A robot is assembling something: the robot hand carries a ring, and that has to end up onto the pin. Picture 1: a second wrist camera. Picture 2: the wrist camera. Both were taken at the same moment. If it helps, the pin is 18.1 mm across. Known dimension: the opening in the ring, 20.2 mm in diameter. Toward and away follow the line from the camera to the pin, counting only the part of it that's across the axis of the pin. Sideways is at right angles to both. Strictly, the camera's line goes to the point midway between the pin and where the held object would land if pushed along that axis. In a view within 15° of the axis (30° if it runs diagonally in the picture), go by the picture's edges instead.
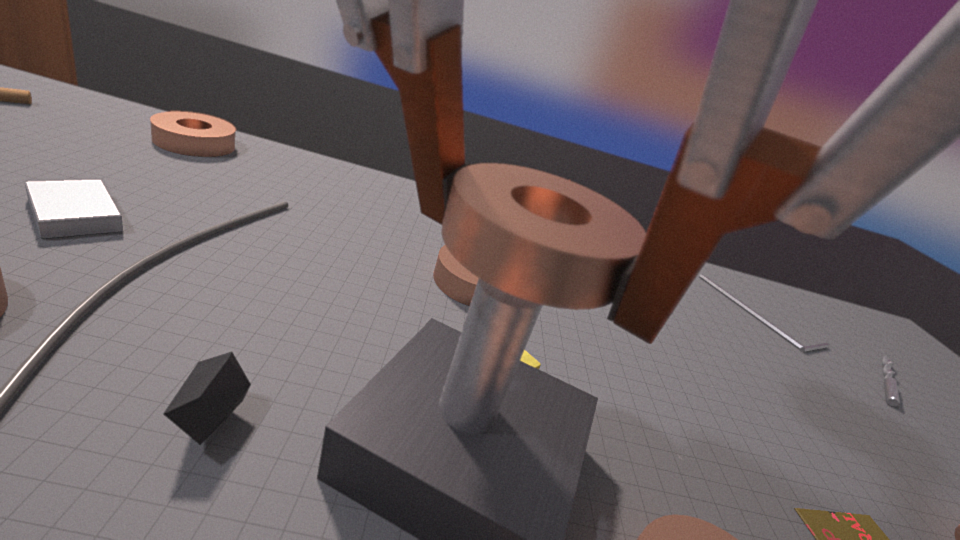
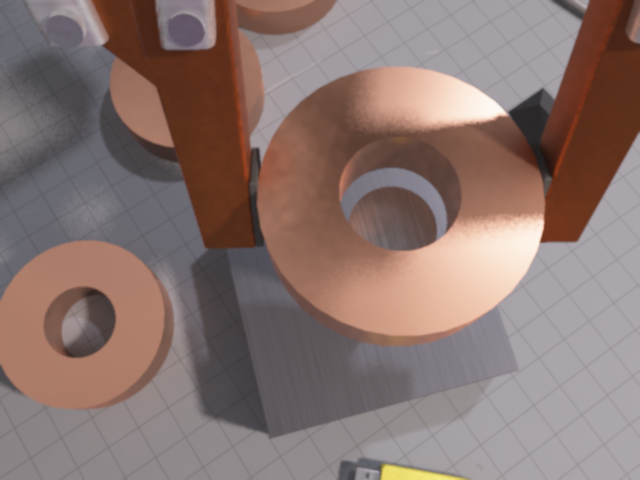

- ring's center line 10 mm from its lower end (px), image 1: [546, 216]
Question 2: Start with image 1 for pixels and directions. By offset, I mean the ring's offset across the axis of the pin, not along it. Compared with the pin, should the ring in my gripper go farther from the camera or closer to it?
It should go closer to the camera.
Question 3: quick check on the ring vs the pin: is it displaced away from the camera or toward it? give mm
away from the camera, 1 mm
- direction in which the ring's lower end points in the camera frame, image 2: [0.01, 0.29, 0.96]
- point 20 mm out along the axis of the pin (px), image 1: [537, 219]
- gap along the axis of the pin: 11 mm
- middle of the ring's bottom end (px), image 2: [392, 218]
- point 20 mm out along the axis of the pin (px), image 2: [406, 195]
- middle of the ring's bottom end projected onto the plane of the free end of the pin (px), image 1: [519, 288]
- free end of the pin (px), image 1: [512, 287]
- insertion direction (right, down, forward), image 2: [-0.01, 0.27, 0.96]
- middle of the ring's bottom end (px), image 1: [533, 251]
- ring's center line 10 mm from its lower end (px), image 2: [398, 199]
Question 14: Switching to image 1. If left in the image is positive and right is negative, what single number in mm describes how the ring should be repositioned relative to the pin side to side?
+2 mm
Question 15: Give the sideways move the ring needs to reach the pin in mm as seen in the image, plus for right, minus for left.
-2 mm
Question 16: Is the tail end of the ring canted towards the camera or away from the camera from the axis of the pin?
towards
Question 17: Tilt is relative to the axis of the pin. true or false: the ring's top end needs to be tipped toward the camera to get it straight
false
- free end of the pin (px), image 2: [392, 228]
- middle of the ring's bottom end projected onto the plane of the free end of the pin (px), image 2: [385, 235]
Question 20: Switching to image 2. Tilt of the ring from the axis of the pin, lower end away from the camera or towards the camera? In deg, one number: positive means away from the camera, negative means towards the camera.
-1
